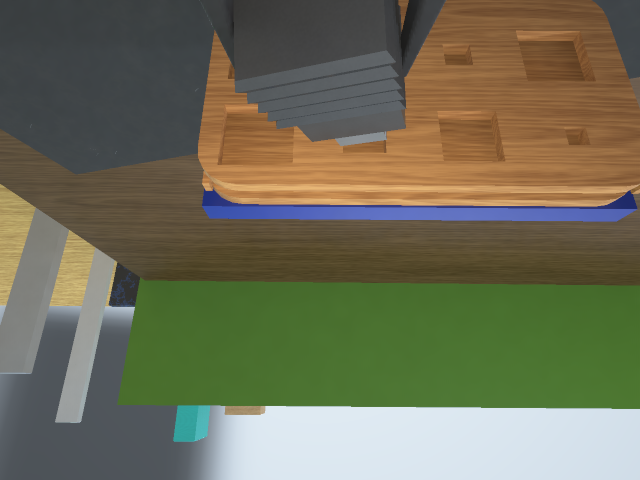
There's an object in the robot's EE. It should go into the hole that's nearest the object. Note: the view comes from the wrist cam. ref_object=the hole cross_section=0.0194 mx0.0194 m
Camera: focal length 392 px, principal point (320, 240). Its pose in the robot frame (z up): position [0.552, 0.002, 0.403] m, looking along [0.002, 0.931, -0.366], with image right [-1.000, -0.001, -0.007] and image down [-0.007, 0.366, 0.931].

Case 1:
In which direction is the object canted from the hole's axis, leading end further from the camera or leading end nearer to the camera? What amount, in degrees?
19° further
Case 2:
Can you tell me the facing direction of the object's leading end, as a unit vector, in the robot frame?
[-0.30, 0.92, -0.27]
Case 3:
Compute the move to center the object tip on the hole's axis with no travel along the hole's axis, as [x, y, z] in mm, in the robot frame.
[-2.2, 0.0, -4.4]
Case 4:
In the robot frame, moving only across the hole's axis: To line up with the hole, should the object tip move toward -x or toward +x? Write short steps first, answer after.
Move to the right ≈ 1.5 mm, along [-0.99, 0.00, 0.17]
Move further from the camera ≈ 4.7 mm, along [-0.17, 0.00, -0.99]
x: 1.5 × -0.99 + 4.7 × -0.17 = -2.3 mm
=> -x
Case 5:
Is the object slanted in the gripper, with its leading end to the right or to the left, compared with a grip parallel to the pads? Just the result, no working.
right
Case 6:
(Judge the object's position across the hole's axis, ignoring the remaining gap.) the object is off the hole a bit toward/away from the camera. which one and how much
toward, 4.7 mm
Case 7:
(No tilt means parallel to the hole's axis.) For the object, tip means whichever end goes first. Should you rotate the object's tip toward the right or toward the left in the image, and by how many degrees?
Toward the left, 14°
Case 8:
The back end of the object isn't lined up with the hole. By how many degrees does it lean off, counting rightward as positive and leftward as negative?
-14°
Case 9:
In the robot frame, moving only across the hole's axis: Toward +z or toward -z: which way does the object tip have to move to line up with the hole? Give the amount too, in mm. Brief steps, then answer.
Move to the right ≈ 1.5 mm, along [-0.99, 0.00, 0.17]
Move further from the camera ≈ 4.7 mm, along [-0.17, 0.00, -0.99]
z: 1.5 × 0.17 + 4.7 × -0.99 = -4.4 mm
=> 4.4 mm -z
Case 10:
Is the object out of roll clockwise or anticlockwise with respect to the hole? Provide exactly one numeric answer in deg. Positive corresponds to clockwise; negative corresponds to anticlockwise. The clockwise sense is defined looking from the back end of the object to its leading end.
0
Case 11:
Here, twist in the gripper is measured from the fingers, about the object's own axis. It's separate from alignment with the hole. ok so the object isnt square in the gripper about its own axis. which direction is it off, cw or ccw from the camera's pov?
ccw
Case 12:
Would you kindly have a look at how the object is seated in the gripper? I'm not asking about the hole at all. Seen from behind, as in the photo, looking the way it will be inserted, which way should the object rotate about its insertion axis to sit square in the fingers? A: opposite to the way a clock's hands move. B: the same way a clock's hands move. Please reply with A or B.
B
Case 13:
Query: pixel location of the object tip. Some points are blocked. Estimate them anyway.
(362, 121)
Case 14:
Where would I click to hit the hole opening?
(363, 134)
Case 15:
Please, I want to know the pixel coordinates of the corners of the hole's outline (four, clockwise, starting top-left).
(342, 117), (384, 117), (386, 153), (342, 152)
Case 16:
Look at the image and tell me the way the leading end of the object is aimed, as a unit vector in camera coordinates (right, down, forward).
[0.30, 0.09, 0.95]
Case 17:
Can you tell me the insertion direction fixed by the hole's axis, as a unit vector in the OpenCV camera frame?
[0.00, 0.37, 0.93]
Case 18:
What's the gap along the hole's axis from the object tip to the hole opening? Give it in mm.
14.9 mm
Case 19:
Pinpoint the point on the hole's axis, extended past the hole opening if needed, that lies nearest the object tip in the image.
(367, 112)
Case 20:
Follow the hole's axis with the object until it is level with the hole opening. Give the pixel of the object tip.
(359, 142)
